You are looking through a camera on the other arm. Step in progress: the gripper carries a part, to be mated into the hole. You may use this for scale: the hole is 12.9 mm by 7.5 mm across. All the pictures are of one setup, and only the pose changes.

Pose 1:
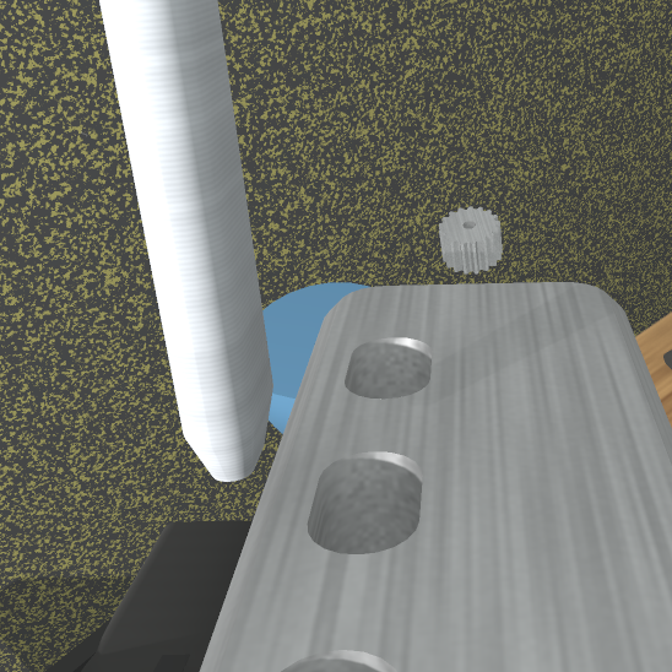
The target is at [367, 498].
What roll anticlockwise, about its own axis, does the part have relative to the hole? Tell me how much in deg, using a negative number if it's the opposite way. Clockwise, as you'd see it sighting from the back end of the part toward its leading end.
-1

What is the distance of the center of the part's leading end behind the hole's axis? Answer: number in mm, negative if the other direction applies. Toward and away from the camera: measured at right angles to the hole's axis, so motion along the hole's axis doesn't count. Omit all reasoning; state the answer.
4.0

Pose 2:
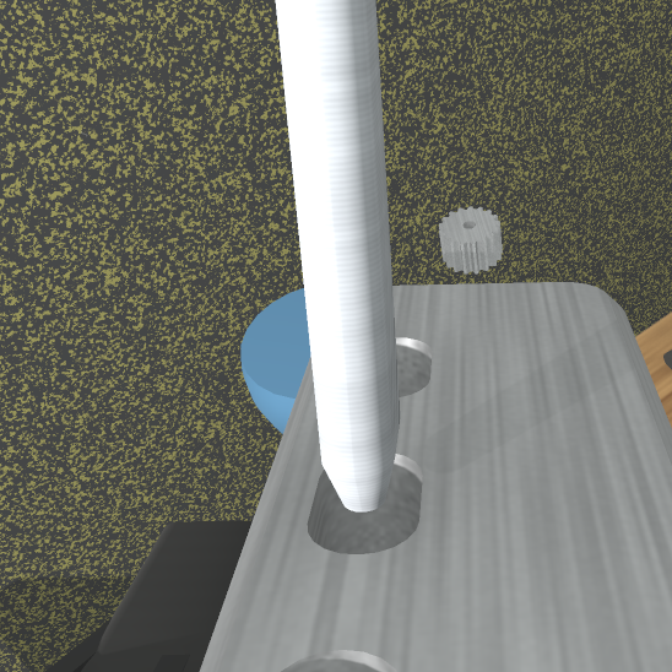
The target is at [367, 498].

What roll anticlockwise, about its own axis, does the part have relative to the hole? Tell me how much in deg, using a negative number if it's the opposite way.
0

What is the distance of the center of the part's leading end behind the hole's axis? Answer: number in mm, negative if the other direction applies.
0.0

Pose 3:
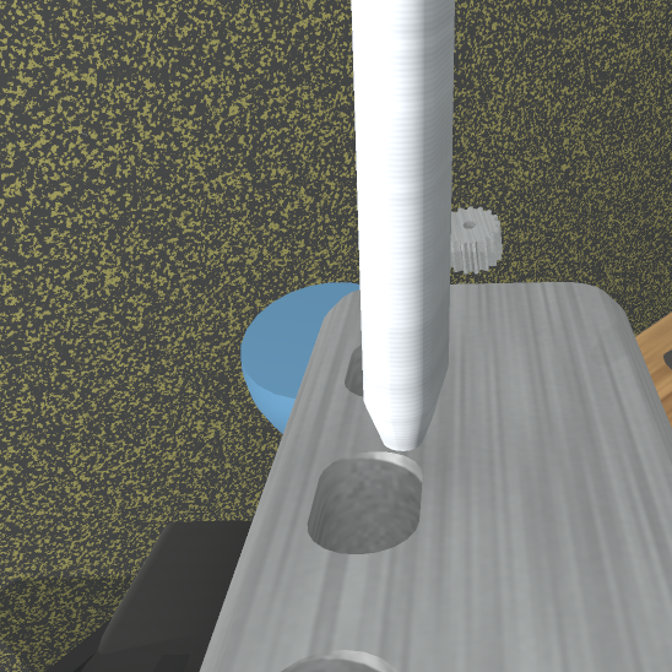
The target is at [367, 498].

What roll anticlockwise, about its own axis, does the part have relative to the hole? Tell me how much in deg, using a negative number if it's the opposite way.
-10

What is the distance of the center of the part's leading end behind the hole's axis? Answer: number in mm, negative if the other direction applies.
4.3

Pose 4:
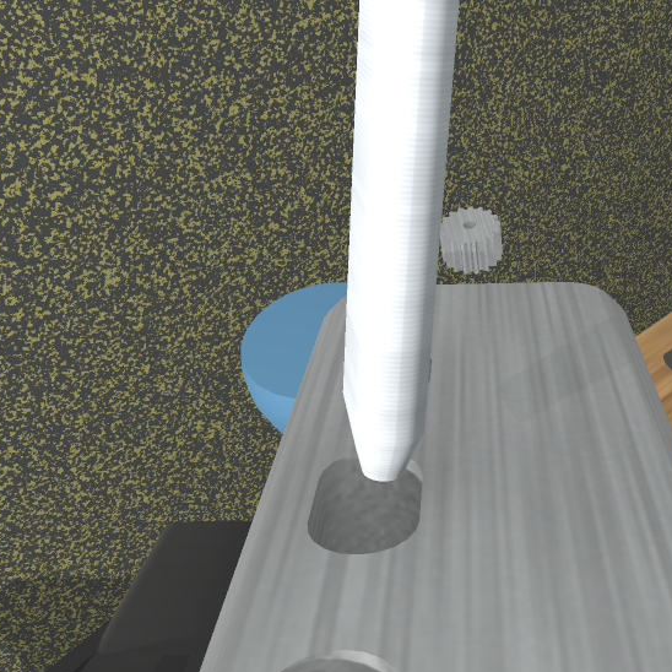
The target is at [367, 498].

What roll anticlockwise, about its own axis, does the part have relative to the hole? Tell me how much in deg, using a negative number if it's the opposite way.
14

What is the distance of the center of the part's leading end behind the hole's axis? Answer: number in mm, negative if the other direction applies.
2.4

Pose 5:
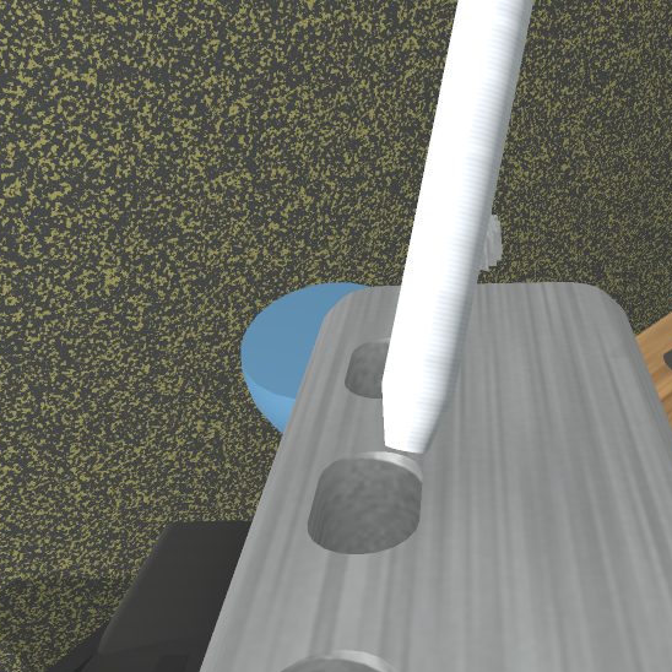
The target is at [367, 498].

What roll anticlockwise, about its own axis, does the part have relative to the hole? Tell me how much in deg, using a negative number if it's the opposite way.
0

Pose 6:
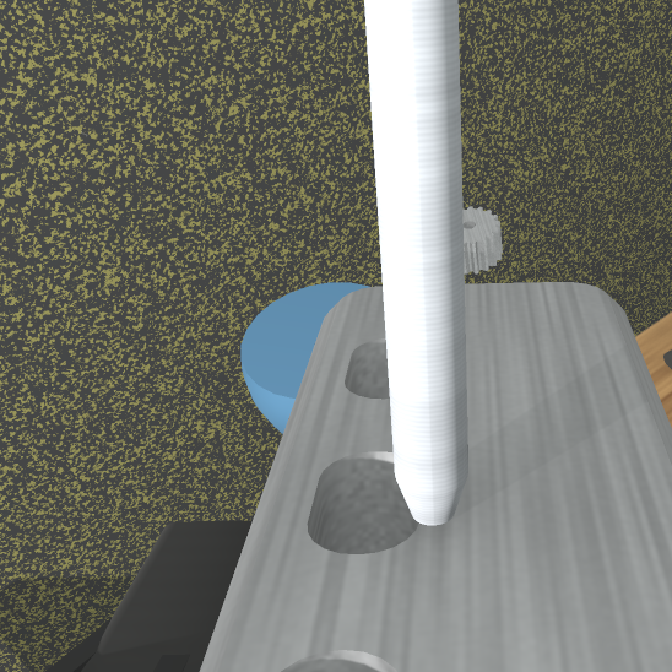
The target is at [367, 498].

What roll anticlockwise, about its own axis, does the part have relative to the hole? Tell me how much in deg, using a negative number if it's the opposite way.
3

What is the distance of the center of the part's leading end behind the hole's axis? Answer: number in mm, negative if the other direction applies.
-1.0

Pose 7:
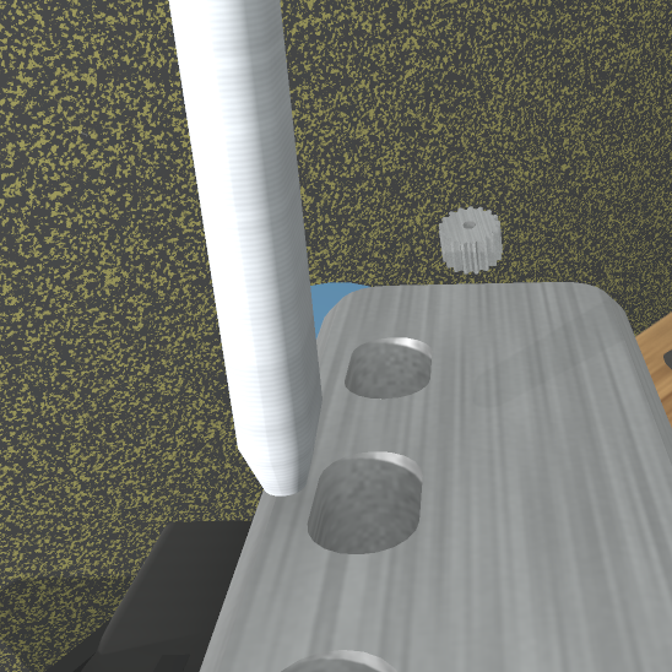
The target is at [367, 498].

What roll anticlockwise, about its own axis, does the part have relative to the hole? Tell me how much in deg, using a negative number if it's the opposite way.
1

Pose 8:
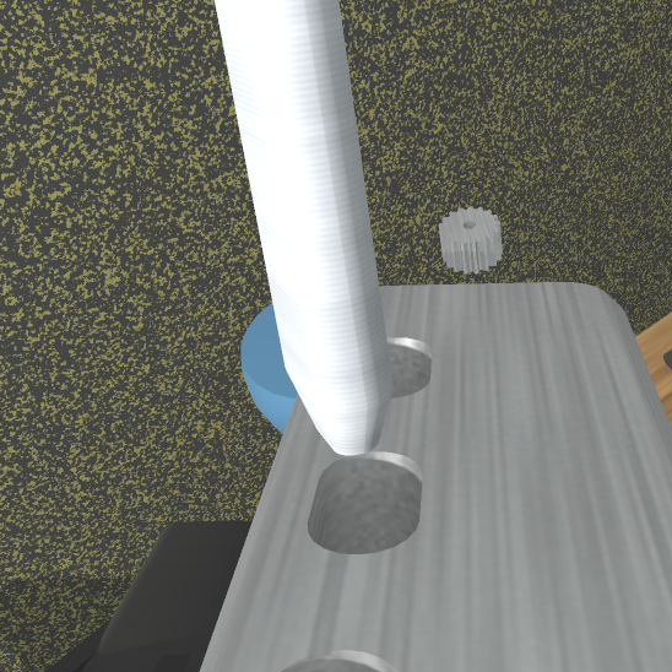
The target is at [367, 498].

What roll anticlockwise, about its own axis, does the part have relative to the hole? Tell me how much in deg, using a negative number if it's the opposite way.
27

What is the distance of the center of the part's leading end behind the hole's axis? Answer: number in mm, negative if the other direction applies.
-3.9
